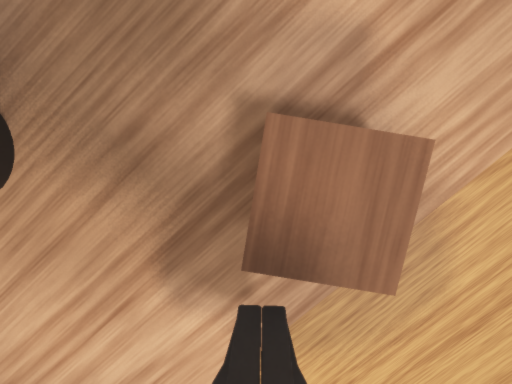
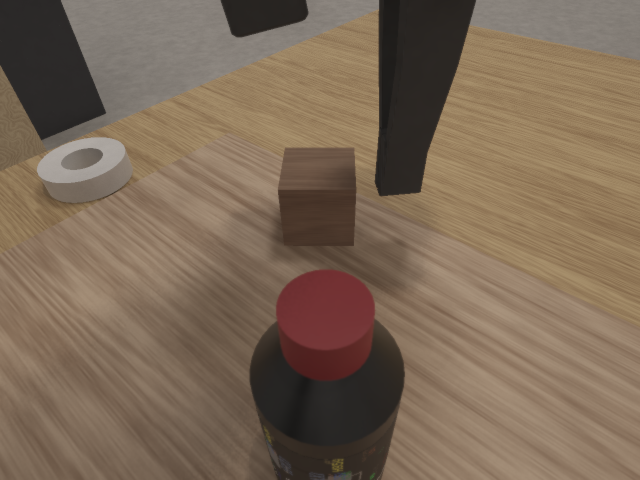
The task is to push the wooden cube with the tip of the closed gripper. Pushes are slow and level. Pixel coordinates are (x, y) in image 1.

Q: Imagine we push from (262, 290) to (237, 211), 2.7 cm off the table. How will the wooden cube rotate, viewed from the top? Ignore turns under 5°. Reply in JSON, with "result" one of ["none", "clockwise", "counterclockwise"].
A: {"result": "clockwise"}
